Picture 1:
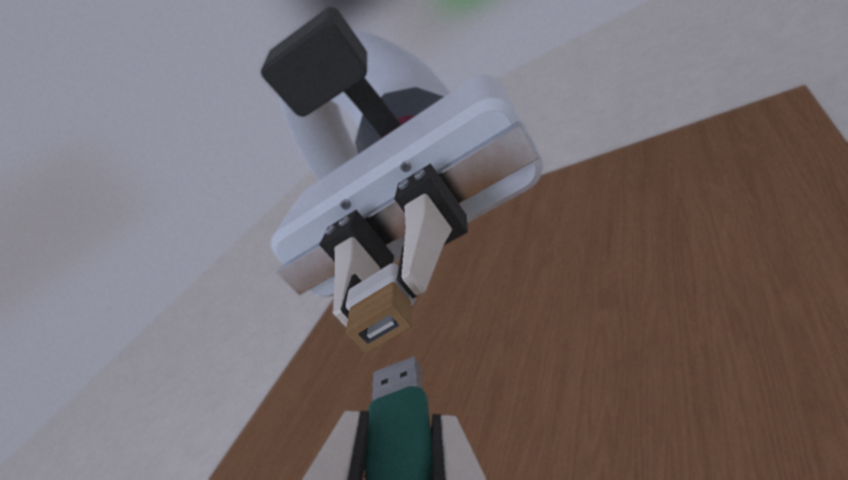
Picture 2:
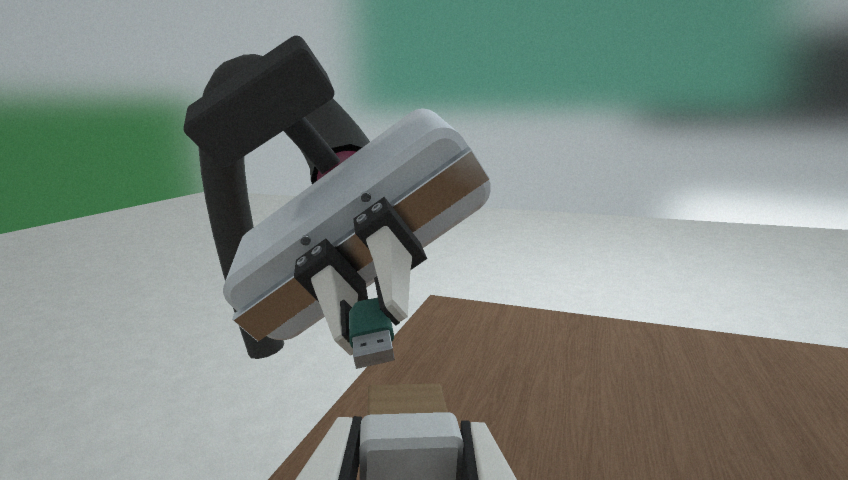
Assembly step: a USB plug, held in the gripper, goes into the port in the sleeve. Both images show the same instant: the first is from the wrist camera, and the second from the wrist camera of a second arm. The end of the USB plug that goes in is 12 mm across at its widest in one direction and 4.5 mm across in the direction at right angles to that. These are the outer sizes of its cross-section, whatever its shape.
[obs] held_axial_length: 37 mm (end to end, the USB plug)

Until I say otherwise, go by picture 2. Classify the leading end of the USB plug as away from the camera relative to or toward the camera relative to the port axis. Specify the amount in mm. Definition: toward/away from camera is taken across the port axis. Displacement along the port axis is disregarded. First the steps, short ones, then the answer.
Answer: Picture 2: tip at [374, 358], port at [404, 402]
Picture 1: tip at [397, 369], port at [378, 329]
Let g be the gap along the axis, d the offset away from picture 2's camera, and s the offset to the right in picture 2
s ≈ -7.4 mm
In picture 2 it looks 13.4 mm out along the axis: 0.56 g - 0.82 d - 0.04 s = 13.4
In picture 1 it looks 10.2 mm out along the axis: 0.61 g + 0.64 d + 0.46 s = 10.2
Solving: g = 22.8 mm, d = -0.4 mm
Answer: 0.4 mm toward

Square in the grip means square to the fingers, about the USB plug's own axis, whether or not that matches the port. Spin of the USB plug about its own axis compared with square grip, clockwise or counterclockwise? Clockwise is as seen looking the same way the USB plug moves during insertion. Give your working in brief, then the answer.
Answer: Across its tip, its midline runs from [354, 363] to [393, 354]
Square in the fingers, that would run from [358, 370] to [390, 347]
So it's rolled about 26° counterclockwise
Answer: counterclockwise

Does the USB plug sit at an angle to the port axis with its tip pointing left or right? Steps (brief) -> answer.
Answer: Tip at [374, 358]
30 mm back along its center line: [369, 314]
If it were straight, that would be at [373, 317]
The difference has a component of 4.2 px left
At about 2.78 px/mm, that's 4.2 / 2.78 = 1.5 mm
Its tail end leans asin(1.5 / 30) = 3° that way, so its tip points right
Answer: right

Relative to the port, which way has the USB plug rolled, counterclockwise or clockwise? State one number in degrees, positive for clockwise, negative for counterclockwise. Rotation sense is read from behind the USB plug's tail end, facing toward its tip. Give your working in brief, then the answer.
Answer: Across its tip, its midline runs from [354, 363] to [393, 354]
Matched to the port, that would run from [354, 359] to [394, 357]
So it's rolled about 11° clockwise
Answer: 11

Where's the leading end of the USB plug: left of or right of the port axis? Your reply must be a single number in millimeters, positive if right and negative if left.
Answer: -7.4

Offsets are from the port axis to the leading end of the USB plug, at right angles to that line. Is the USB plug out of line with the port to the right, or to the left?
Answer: left

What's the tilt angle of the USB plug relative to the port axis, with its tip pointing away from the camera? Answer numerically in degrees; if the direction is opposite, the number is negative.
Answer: 2
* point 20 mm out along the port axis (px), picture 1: [375, 375]
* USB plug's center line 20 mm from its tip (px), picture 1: [398, 427]
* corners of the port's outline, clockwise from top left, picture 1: [357, 333], [390, 314], [400, 325], [367, 344]
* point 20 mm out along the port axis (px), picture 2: [399, 362]
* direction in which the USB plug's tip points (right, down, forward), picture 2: [0.16, 0.29, -0.94]
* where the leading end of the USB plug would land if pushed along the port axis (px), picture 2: [374, 403]
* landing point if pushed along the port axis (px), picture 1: [398, 318]

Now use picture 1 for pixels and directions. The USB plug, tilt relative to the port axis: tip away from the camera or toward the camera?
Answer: away

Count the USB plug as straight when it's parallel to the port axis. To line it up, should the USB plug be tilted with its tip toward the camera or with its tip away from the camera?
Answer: Tilt it 4° with its tip toward the camera.
